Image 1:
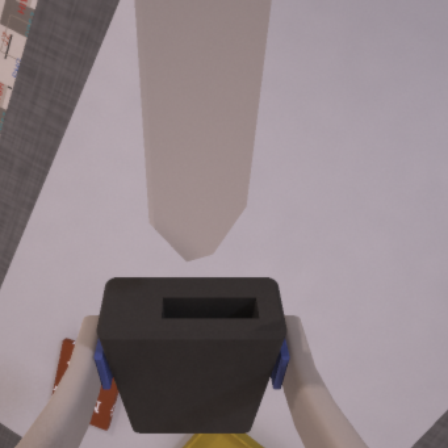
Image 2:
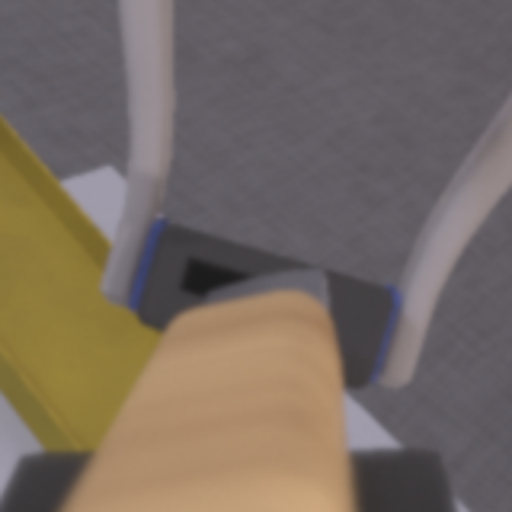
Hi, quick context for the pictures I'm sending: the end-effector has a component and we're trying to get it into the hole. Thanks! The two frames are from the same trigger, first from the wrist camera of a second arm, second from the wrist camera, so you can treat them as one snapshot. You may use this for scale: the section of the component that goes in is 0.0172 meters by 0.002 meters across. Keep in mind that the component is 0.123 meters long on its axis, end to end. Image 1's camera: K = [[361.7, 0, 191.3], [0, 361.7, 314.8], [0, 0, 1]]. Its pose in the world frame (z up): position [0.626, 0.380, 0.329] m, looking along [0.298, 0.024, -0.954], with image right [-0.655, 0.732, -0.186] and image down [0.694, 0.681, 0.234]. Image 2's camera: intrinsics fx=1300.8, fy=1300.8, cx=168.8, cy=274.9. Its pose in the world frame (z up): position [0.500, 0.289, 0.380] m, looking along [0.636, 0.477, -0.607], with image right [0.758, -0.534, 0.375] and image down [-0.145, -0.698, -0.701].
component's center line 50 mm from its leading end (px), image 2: [253, 347]
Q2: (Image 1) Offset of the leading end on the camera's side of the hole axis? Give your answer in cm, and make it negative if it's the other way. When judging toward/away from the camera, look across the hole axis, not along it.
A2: 0.3
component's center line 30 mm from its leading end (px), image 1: [205, 46]
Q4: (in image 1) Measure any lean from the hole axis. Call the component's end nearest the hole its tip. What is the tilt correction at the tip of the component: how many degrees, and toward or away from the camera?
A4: 12° away from the camera
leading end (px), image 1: [198, 256]
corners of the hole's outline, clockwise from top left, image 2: [188, 256], [310, 292], [300, 326], [178, 289]
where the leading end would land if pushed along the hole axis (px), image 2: [264, 282]
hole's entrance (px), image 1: [210, 307]
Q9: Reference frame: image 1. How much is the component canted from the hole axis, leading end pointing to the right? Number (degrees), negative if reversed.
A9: 0
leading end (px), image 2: [269, 278]
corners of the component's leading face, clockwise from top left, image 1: [183, 259], [210, 251], [212, 254], [186, 262]
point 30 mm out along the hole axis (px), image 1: [217, 186]
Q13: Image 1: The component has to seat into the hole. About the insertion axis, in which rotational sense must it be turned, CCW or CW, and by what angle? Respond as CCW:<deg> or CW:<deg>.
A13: CW:29
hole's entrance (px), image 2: [244, 291]
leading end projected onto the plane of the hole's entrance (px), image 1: [197, 316]
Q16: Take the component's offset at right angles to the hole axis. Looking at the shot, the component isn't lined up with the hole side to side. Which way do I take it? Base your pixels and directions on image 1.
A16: Right
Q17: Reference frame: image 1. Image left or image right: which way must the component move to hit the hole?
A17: Image right
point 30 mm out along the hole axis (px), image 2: [248, 285]
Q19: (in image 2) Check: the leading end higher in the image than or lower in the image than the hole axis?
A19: higher
